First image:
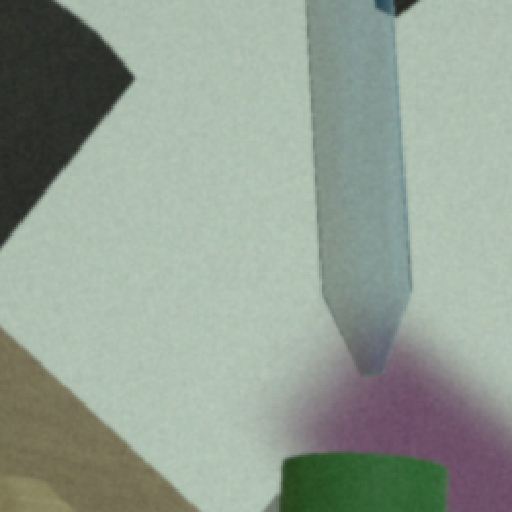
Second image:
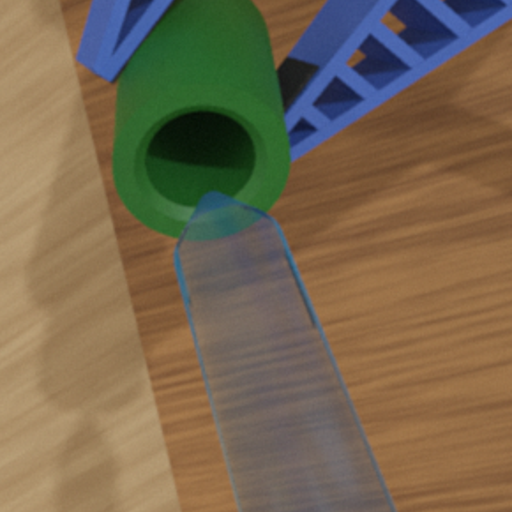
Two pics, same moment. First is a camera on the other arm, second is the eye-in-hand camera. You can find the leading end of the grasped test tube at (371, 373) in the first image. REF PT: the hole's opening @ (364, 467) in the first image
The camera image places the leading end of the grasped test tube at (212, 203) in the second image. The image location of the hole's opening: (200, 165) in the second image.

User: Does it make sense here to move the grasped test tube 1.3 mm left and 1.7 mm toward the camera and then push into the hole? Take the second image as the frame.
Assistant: No. That move goes the wrong way. Swing the grasped test tube's rear end 7.5 degrees left, pivoting on its leading end. Shift the grasped test tube 1.3 mm left and 1.7 mm away from the camera. Then guide it straight in.
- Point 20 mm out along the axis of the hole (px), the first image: (371, 334)
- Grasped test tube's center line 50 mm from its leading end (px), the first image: (352, 47)
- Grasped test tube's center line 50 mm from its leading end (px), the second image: (302, 472)
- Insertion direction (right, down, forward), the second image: [0.13, -0.60, 0.79]
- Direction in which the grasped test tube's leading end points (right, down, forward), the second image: [0.00, -0.61, 0.80]
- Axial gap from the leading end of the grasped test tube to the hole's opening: 13.5 mm
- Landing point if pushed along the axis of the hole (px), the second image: (209, 153)
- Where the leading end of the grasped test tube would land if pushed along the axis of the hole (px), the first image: (367, 464)

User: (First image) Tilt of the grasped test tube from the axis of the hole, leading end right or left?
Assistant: Right
